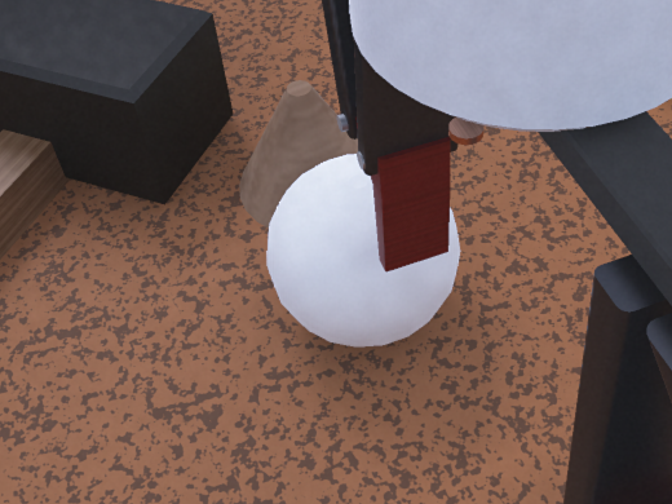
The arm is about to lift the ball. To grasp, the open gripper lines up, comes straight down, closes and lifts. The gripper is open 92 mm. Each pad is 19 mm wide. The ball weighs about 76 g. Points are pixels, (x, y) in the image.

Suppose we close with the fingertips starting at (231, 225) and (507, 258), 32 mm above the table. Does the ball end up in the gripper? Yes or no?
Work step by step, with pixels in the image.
Way in: clear.
The fingers overlap it by 30 mm from their tips.
Width at the pads: 62 mm
Once gripped, the pads press on it head-on.
Weight: about 76 g
Center of mass: (363, 249), 3 mm horizontally from the middle of where it's gripped
The pads can hold that.
Answer: Yes
